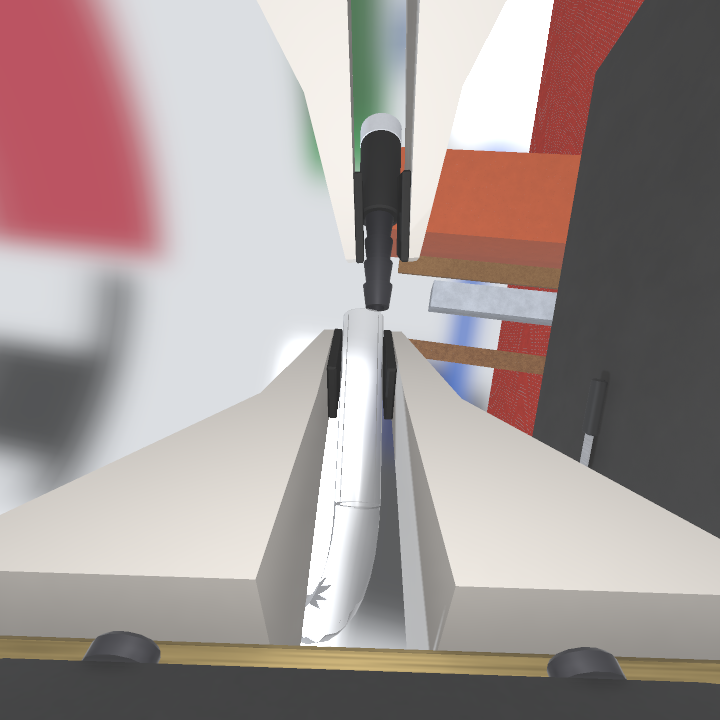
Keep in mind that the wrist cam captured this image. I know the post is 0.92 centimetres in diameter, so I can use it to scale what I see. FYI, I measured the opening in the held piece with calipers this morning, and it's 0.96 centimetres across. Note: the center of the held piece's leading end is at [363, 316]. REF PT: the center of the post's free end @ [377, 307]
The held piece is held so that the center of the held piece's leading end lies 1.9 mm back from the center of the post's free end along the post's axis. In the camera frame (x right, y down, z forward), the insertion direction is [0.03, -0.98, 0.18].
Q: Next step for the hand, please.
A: Tilt the held piece's tail end 6° away from the camera, pivoting on its leading end. Shift the held piece 4.2 mm right and 2.9 mm toward the camera. Then slide it straight on.

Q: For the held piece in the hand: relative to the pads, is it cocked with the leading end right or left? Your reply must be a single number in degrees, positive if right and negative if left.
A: 0
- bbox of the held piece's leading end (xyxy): [343, 307, 383, 323]
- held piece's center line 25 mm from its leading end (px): [360, 394]
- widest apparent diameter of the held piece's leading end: 40 px
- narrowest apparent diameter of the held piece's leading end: 16 px
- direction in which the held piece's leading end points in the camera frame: [0.03, -0.96, 0.28]
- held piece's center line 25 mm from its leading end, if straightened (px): [361, 396]
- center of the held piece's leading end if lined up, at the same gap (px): [377, 313]
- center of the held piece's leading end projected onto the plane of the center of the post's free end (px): [363, 310]
